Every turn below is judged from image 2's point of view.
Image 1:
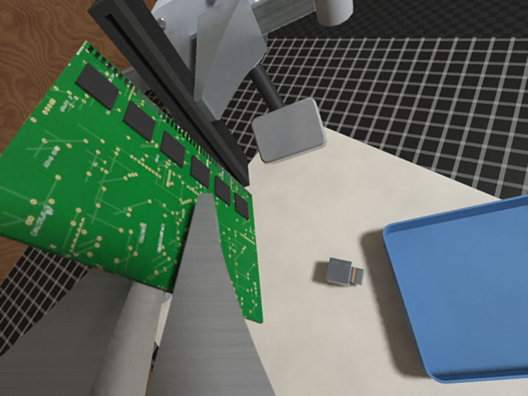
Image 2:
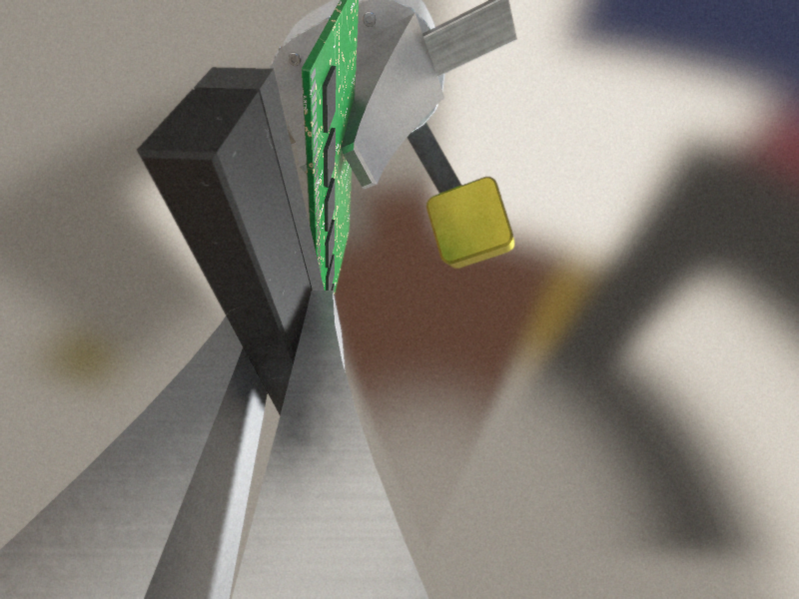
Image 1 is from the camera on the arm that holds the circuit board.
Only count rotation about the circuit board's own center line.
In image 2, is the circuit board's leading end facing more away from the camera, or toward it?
Toward
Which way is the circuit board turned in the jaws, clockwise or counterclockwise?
Clockwise
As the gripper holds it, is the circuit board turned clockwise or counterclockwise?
Clockwise
